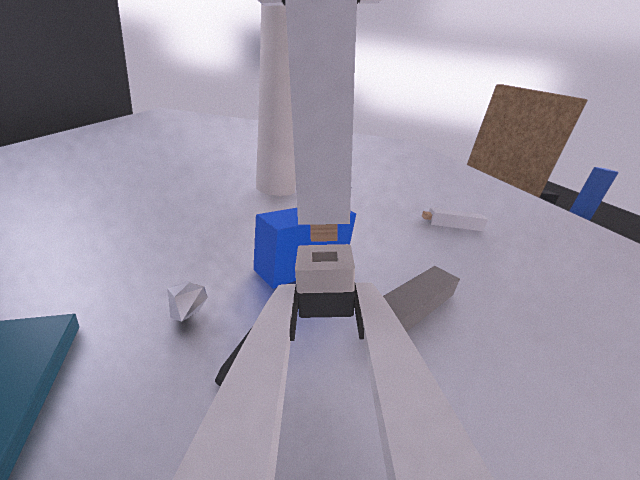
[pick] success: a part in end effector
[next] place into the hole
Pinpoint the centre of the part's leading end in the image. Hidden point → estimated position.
[324, 237]
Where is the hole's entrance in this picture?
[324, 256]
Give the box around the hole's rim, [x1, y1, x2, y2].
[311, 251, 338, 261]
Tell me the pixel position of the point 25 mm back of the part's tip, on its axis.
[323, 176]
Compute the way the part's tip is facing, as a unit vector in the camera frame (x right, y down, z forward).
[0.02, 0.88, 0.47]
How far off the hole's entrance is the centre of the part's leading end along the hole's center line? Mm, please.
9 mm
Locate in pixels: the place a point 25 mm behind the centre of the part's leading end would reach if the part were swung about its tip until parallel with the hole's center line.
[322, 176]
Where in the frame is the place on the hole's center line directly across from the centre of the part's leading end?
[324, 237]
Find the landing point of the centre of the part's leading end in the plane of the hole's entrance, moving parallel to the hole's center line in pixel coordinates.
[324, 256]
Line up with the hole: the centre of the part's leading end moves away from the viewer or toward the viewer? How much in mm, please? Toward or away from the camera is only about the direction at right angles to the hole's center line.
0 mm
